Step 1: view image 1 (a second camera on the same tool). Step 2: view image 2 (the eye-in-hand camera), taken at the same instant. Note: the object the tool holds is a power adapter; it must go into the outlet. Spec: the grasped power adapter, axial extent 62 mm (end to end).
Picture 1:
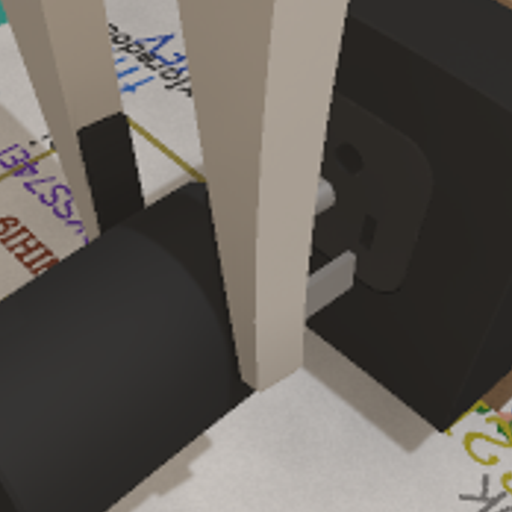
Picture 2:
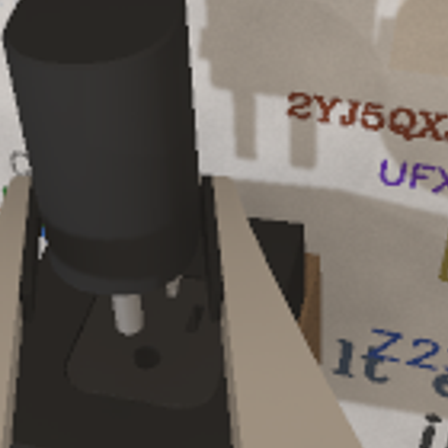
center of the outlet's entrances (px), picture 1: [342, 187]
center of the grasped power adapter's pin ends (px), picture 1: [322, 221]
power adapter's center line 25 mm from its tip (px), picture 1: [193, 306]
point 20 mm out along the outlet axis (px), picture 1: [247, 248]
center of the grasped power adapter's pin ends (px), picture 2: [136, 302]
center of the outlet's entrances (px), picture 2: [155, 333]
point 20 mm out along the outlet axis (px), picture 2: [143, 257]
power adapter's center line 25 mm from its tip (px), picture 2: [122, 201]
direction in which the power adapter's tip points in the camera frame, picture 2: [0.11, 0.77, 0.63]
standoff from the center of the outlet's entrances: 8 mm
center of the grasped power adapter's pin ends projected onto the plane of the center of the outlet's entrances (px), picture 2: [141, 329]
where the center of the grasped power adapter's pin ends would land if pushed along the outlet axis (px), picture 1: [356, 199]
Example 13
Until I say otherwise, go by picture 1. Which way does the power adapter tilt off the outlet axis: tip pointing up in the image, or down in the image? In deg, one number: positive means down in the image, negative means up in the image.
1
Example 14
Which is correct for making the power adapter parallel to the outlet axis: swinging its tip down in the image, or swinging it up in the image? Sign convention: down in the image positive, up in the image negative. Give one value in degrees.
-1
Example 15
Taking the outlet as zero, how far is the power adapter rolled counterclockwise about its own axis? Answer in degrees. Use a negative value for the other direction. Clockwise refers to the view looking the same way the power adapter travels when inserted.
6
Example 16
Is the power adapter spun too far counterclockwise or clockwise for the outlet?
Counterclockwise
